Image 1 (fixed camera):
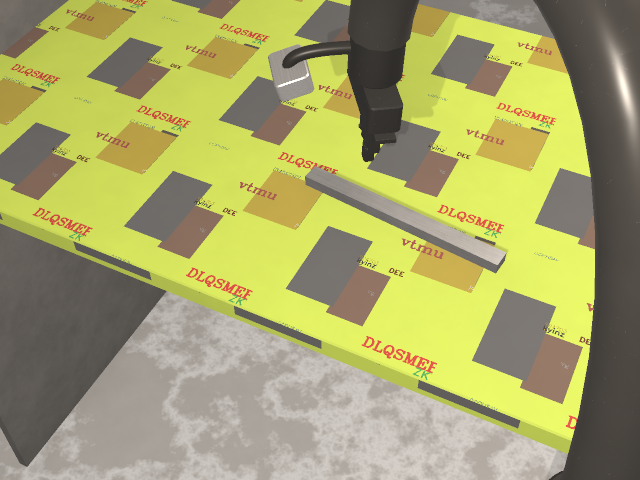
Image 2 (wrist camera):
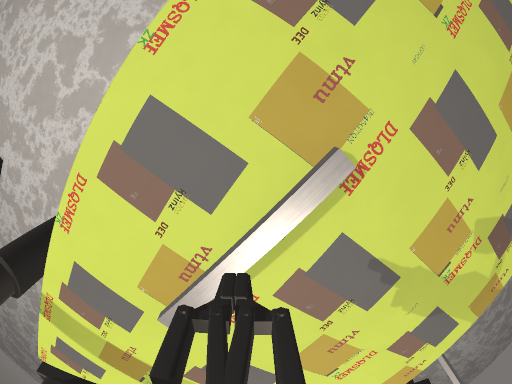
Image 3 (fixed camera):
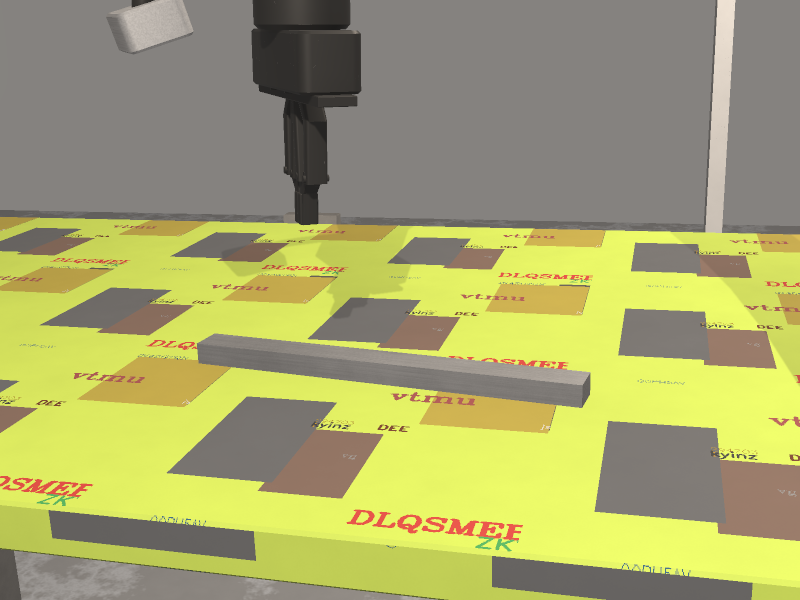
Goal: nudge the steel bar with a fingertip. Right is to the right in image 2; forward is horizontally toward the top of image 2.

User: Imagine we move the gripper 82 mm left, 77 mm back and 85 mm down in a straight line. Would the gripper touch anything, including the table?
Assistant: No
